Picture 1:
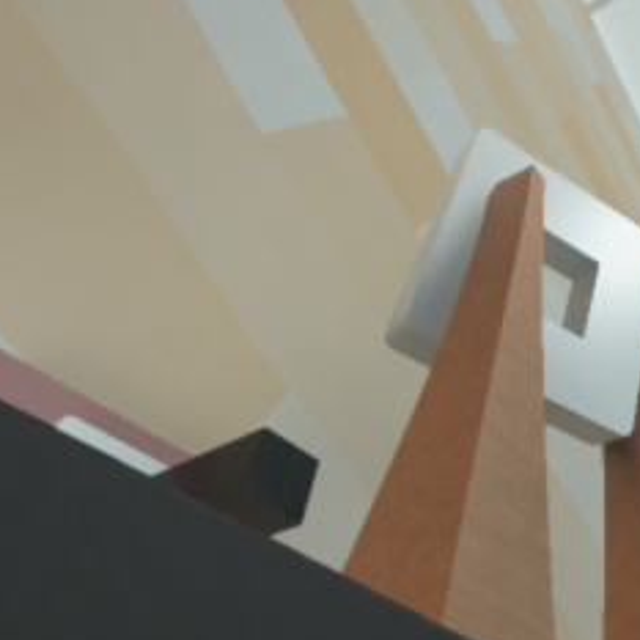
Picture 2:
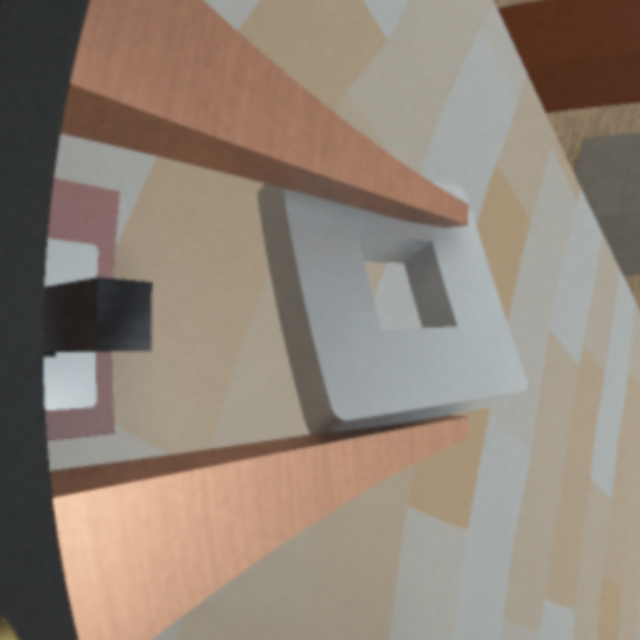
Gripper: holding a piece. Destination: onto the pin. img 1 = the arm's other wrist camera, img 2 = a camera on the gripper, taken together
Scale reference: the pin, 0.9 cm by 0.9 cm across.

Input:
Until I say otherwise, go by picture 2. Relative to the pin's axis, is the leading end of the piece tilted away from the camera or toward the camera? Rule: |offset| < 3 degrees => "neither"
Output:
Away
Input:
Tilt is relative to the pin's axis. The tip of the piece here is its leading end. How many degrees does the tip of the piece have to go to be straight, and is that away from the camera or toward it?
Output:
15°, toward the camera
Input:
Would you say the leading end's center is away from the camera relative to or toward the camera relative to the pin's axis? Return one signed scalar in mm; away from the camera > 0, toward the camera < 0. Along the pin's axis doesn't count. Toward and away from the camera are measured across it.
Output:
12.1
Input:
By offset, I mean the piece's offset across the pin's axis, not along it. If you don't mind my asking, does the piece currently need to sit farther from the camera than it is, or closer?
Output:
closer
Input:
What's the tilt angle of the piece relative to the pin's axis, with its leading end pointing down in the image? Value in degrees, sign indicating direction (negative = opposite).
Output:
23
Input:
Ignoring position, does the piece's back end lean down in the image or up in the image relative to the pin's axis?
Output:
Up
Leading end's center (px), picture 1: (527, 296)
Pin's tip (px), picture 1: (283, 475)
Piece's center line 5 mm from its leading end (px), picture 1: (551, 279)
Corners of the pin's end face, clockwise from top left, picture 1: (265, 426), (319, 460), (301, 525), (242, 492)
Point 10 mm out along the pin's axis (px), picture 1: (344, 451)
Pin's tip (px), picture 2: (125, 315)
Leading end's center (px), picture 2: (379, 304)
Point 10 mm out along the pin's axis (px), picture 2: (165, 312)
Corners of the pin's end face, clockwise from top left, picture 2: (98, 276), (152, 281), (151, 351), (97, 351)
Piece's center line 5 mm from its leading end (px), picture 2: (404, 284)
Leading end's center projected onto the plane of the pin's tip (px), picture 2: (193, 315)
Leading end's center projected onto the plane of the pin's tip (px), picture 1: (306, 394)
